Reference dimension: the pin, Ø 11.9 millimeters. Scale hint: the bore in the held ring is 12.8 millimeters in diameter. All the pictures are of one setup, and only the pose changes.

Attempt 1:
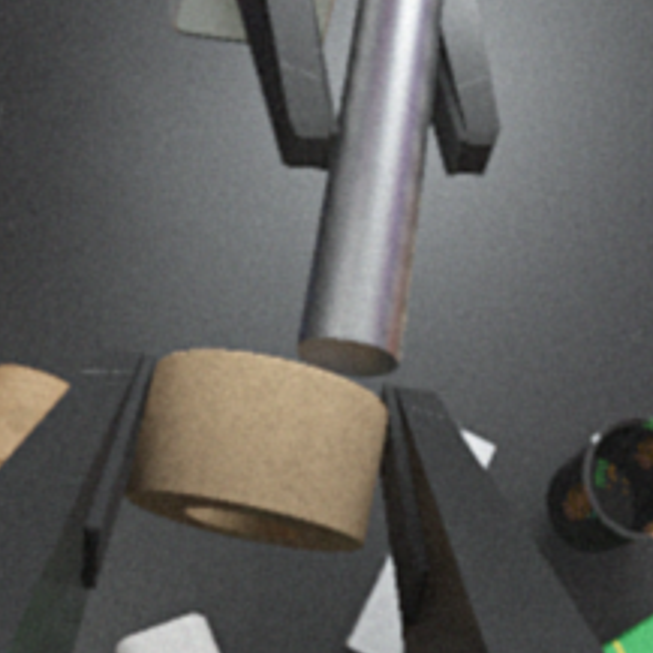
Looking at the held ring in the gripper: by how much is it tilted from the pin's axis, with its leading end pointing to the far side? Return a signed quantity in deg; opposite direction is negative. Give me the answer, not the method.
-2
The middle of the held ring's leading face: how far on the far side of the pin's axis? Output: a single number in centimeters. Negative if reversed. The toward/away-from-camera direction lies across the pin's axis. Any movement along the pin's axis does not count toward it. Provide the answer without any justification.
0.2
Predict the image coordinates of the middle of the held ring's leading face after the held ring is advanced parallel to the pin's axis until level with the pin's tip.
(278, 353)
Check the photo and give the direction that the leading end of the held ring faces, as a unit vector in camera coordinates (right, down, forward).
[0.20, -0.88, 0.43]

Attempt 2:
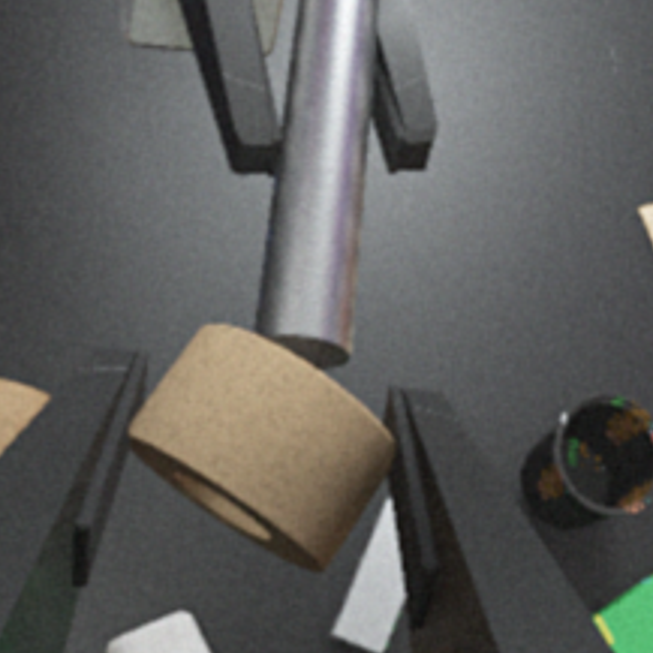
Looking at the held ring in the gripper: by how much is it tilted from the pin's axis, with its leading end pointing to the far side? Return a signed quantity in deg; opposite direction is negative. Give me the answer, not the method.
-1
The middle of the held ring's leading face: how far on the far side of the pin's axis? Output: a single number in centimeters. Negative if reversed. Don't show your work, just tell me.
-0.4
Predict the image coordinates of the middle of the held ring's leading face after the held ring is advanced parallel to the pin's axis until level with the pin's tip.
(303, 342)
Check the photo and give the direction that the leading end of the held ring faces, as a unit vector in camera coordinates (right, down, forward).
[0.55, -0.75, 0.38]

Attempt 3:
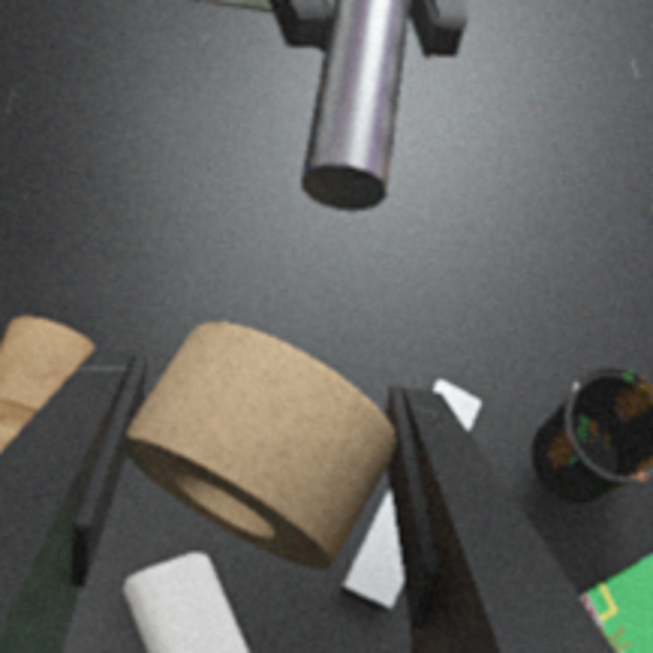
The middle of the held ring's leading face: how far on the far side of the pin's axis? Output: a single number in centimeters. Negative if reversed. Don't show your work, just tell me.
-0.8
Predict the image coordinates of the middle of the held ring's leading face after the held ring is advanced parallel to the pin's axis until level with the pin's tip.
(332, 154)
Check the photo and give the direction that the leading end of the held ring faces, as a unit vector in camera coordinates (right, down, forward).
[0.49, -0.75, 0.44]
